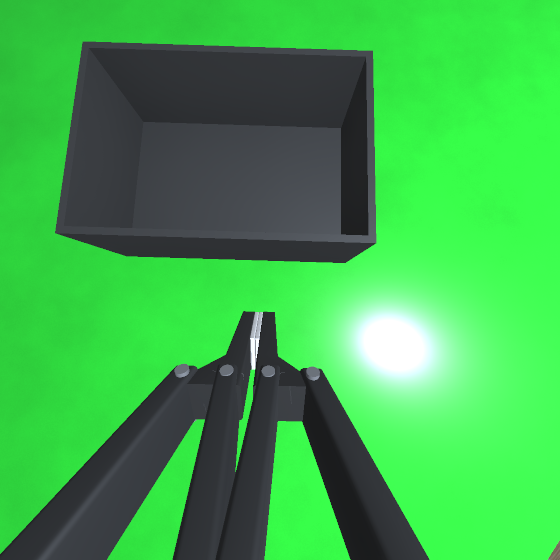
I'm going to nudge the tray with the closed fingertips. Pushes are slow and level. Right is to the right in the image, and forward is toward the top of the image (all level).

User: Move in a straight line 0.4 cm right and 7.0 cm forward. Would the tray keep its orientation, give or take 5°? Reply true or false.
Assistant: false
